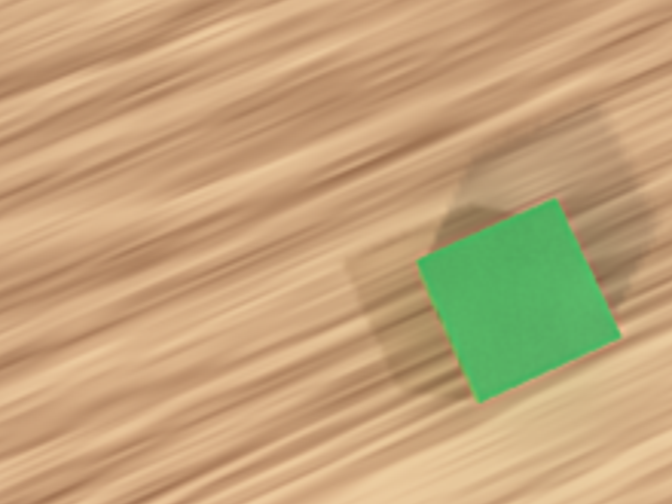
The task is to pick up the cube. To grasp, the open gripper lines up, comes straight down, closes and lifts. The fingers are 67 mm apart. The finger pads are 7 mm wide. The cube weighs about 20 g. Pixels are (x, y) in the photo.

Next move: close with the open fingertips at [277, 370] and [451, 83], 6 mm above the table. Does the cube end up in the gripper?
No
